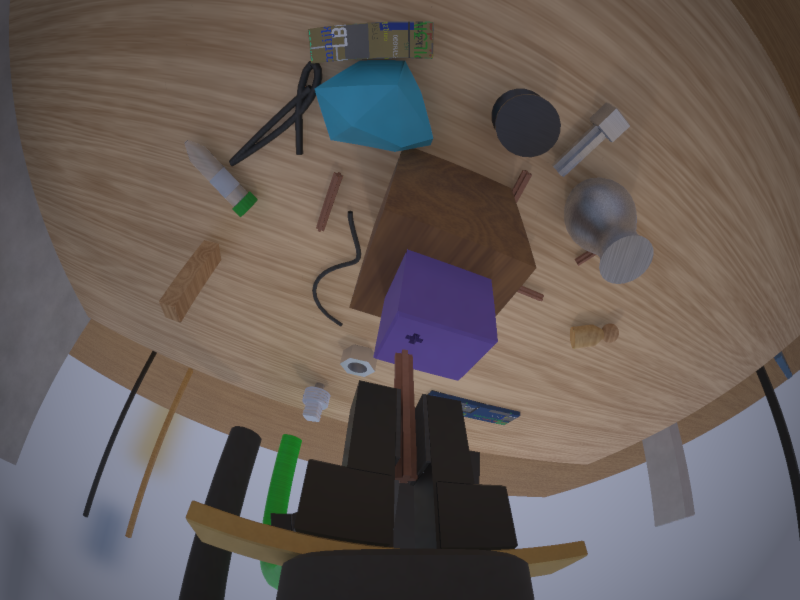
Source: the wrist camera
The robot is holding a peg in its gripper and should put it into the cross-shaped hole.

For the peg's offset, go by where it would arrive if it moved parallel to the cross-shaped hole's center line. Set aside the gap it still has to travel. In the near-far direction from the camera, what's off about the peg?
It's too near the camera.
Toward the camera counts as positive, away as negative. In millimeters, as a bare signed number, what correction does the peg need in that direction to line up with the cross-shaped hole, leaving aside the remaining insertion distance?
-1.5
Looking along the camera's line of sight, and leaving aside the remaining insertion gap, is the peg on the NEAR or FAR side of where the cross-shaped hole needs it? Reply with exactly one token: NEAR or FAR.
NEAR
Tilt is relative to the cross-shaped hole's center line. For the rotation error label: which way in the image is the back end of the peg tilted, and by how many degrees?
Right, 6°
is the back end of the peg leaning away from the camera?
no
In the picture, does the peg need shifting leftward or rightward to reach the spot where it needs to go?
It needs shifting rightward.
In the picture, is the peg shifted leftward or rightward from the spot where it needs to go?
It's shifted leftward.
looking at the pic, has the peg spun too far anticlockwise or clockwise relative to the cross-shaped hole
anticlockwise
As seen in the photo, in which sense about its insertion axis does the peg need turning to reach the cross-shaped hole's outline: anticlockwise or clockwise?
clockwise
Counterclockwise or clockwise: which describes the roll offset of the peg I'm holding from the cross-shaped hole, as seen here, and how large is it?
Counterclockwise, 9°.
